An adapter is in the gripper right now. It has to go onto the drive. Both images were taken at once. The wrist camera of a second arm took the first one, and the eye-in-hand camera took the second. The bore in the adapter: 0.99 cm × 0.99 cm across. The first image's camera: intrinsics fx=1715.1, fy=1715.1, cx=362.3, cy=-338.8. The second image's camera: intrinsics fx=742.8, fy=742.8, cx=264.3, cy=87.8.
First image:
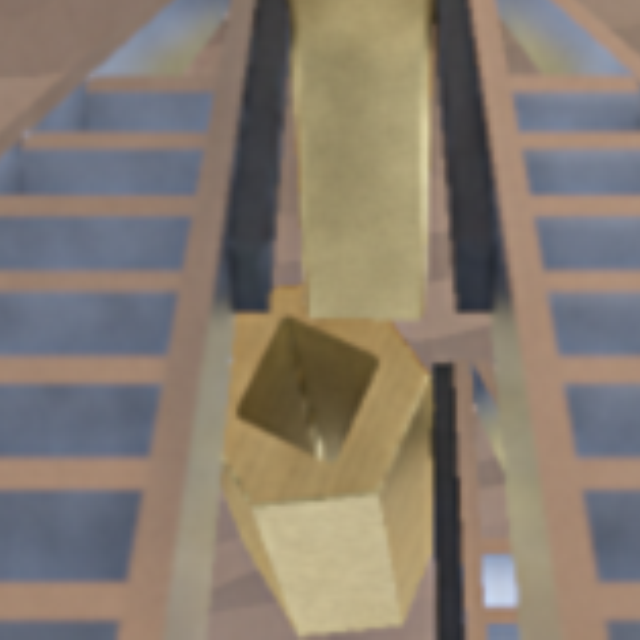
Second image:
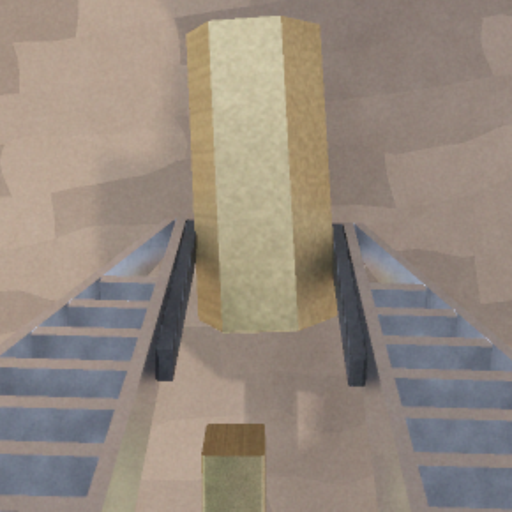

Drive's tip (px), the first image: (366, 264)
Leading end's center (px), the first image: (308, 387)
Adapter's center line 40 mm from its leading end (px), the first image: (340, 519)
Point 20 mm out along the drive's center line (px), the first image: (367, 389)
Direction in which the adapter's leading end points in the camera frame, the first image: [-0.06, -0.66, -0.75]
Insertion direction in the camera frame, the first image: [-0.01, -0.77, -0.63]
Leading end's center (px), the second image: (267, 318)
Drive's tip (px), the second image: (234, 439)
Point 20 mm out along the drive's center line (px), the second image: (233, 313)
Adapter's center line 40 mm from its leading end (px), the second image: (254, 61)
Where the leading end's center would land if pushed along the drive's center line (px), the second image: (267, 440)
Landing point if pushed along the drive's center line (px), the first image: (301, 266)

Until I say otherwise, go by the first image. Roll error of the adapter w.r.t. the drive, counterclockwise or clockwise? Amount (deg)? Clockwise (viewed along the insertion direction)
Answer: Counterclockwise, 24.5°

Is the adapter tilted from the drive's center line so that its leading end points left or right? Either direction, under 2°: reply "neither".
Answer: Left

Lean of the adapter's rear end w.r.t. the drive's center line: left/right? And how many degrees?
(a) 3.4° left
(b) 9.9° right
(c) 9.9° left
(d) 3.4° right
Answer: d

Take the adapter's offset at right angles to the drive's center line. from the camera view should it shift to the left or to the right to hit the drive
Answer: to the right

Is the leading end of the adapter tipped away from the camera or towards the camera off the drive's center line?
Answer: Towards

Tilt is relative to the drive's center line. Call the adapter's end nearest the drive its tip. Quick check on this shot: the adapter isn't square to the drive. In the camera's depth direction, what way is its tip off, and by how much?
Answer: Toward the camera, 9.0°

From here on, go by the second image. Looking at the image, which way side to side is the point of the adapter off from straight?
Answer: Right

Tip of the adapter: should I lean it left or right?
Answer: Left.
